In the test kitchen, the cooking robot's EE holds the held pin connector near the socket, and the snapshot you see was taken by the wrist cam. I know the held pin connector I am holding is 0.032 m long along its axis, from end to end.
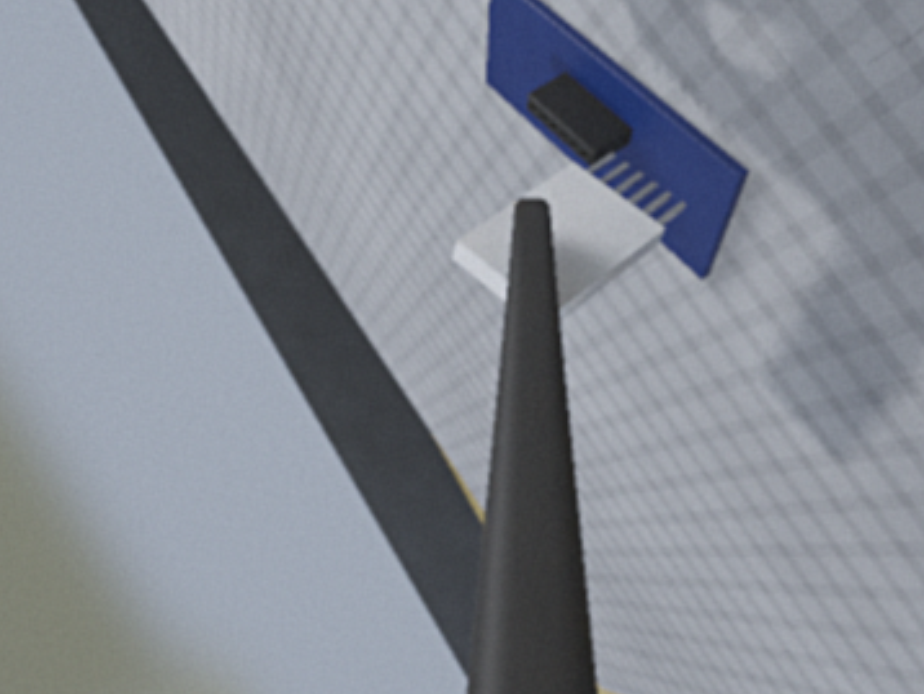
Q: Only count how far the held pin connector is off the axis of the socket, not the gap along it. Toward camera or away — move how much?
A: 20.1 mm away from the camera.
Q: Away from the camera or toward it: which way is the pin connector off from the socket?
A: toward
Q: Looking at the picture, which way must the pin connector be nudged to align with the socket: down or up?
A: Up
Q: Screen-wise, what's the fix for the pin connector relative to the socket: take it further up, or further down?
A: Take it further up on the screen.
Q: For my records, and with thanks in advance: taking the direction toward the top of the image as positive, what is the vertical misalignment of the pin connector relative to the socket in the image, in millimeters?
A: -13.6 mm
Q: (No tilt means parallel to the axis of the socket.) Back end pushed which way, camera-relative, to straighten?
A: Away from the camera.
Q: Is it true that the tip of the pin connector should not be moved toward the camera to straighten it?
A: No
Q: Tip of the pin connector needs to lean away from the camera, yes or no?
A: No
